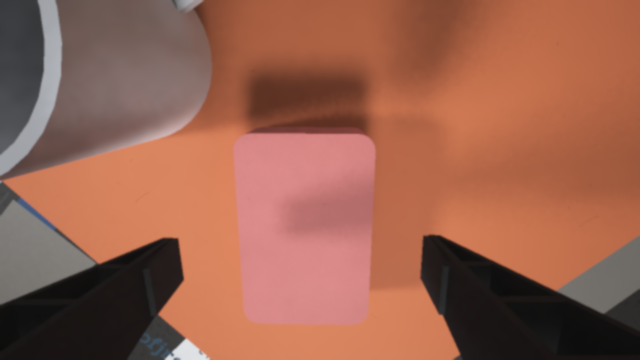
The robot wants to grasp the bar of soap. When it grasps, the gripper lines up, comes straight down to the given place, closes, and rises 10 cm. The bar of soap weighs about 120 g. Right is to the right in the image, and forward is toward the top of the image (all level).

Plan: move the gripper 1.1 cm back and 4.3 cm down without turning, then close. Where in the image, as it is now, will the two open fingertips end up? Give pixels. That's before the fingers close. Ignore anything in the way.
[221, 237] and [395, 235]

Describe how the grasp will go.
It's held firmly, and lifts cleanly.

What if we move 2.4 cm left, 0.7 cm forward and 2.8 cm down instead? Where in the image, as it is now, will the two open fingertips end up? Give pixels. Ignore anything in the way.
[153, 212] and [348, 210]

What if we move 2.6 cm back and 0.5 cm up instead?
[183, 330] and [419, 329]

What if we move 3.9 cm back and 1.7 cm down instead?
[206, 321] and [402, 320]

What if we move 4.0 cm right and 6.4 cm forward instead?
[288, 71] and [571, 65]

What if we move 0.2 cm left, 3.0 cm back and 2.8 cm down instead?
[210, 287] and [395, 286]

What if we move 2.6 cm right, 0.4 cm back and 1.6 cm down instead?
[262, 249] and [473, 247]
